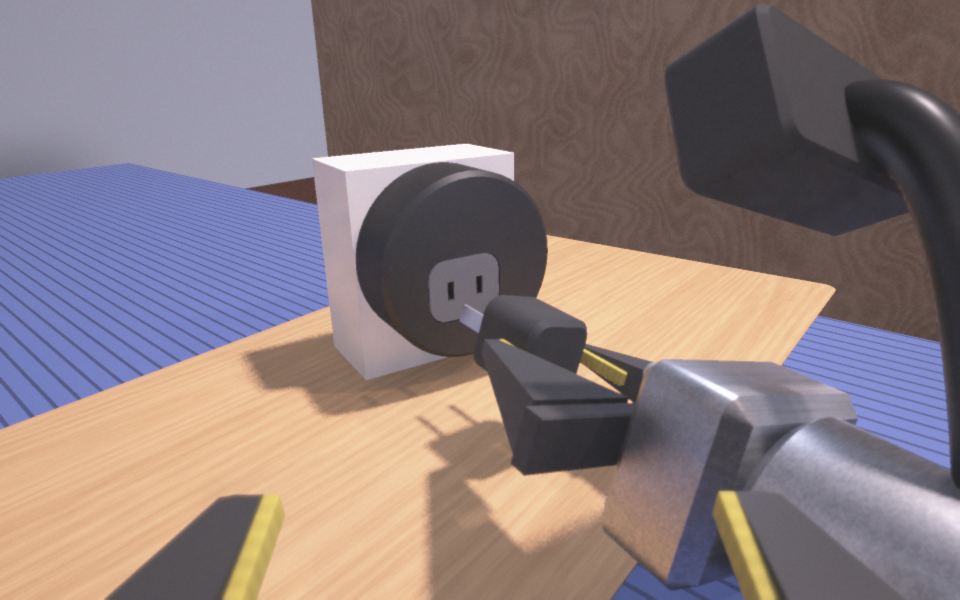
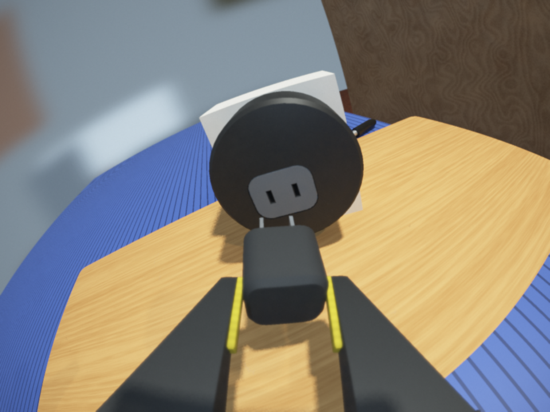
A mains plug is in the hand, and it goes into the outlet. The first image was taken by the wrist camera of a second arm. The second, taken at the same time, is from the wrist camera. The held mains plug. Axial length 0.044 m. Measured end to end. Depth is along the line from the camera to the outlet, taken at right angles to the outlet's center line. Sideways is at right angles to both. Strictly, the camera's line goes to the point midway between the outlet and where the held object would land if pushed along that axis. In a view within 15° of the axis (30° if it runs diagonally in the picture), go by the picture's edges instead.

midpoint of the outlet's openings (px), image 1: (465, 287)
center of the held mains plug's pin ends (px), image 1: (476, 312)
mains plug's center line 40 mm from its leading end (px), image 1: (549, 355)
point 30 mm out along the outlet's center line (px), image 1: (508, 312)
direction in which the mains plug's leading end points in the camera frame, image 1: [-0.59, -0.33, 0.74]
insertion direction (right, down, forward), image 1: [-0.52, -0.30, 0.80]
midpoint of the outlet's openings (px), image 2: (283, 193)
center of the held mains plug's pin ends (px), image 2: (276, 222)
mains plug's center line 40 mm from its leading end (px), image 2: (285, 298)
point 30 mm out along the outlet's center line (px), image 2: (283, 233)
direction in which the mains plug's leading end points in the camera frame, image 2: [-0.08, -0.55, 0.83]
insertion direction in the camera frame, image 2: [0.01, -0.53, 0.85]
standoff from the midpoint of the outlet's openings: 15.6 mm
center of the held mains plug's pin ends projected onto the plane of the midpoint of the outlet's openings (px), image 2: (276, 203)
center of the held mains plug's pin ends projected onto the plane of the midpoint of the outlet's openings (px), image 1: (455, 300)

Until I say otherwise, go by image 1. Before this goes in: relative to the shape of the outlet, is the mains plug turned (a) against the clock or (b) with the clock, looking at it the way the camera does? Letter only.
b

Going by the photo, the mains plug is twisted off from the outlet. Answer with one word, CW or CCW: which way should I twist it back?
CCW

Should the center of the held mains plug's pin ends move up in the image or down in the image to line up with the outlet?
up

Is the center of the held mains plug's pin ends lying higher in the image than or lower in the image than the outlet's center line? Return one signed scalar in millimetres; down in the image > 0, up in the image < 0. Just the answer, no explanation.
6.0

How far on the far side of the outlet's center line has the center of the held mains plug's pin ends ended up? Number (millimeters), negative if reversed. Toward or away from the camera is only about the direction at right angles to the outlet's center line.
-1.2

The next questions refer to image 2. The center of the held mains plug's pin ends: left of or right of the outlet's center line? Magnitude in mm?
left, 3.1 mm

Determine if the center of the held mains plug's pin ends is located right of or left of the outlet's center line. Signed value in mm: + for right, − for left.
-3.1

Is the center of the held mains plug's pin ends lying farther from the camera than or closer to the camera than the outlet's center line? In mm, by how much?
farther, 5.3 mm
